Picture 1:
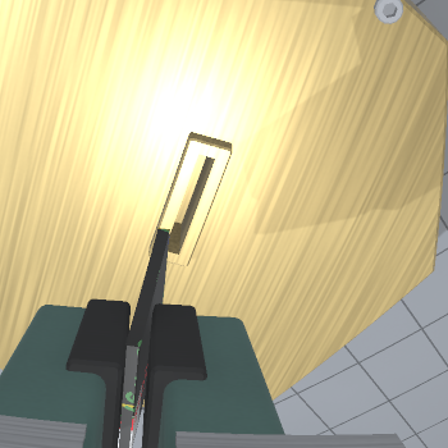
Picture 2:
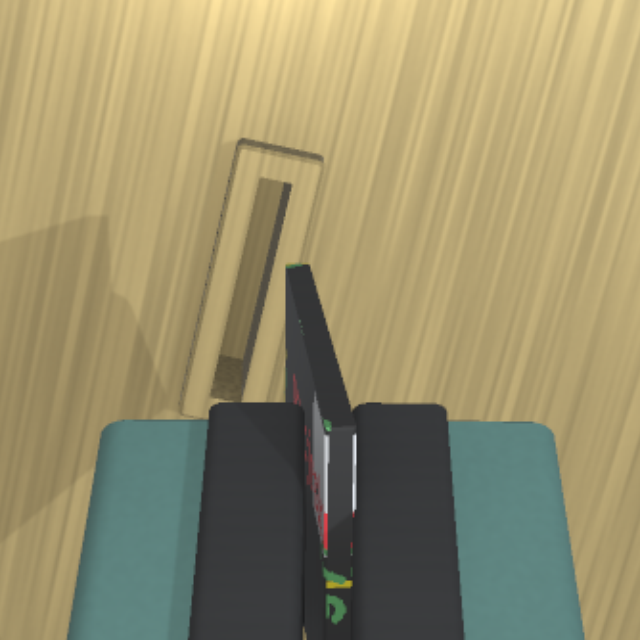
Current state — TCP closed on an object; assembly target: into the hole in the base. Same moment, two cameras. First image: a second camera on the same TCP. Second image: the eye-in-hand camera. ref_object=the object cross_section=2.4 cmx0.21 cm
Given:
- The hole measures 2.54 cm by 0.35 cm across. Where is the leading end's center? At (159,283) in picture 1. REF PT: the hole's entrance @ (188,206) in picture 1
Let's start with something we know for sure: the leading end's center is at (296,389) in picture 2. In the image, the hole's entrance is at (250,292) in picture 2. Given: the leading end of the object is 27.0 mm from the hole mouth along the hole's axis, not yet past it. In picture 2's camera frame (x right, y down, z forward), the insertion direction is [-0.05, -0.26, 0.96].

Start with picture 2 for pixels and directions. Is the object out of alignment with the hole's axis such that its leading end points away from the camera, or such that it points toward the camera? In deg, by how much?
2 deg toward
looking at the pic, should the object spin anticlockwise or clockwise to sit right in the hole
clockwise
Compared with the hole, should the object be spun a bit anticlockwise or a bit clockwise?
clockwise
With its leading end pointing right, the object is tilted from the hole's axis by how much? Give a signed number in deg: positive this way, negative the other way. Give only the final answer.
-4
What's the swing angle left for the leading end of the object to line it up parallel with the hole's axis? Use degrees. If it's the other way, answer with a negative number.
-4
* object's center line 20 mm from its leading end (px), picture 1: (141,353)
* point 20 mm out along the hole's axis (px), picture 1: (185,261)
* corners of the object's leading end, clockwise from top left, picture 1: (158,227), (170,228), (159,333), (149,332)
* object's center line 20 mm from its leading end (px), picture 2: (320,500)
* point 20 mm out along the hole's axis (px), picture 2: (247,363)
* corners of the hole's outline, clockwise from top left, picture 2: (259,176), (292,183), (241,403), (209,397)
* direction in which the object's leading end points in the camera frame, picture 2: [-0.13, -0.29, 0.95]
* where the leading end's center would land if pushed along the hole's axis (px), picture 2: (291,289)
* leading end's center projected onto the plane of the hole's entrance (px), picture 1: (168,206)
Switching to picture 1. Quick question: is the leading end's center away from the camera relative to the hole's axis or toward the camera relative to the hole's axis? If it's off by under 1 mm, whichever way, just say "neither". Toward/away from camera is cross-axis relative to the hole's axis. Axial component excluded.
neither
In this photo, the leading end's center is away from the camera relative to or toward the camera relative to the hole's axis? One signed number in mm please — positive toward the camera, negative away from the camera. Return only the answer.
-0.3
